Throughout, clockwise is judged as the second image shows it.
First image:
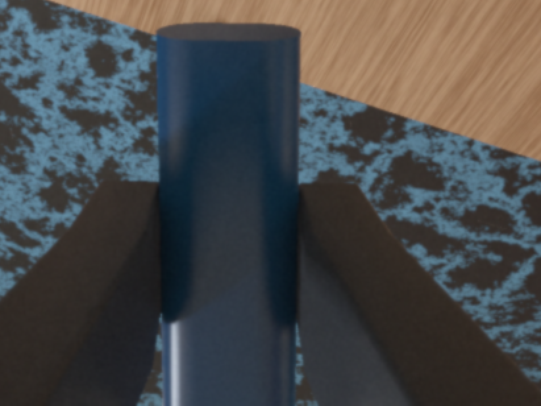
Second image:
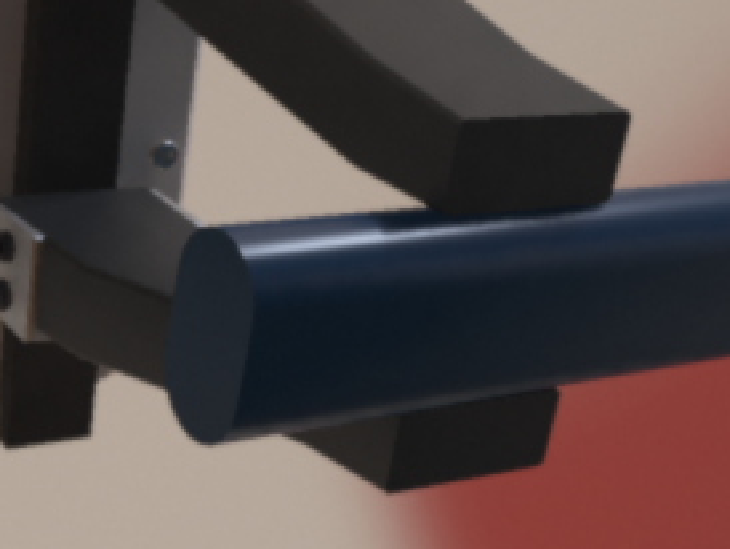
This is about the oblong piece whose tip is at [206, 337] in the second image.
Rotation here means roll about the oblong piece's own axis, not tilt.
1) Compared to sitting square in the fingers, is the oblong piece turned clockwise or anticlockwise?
Clockwise
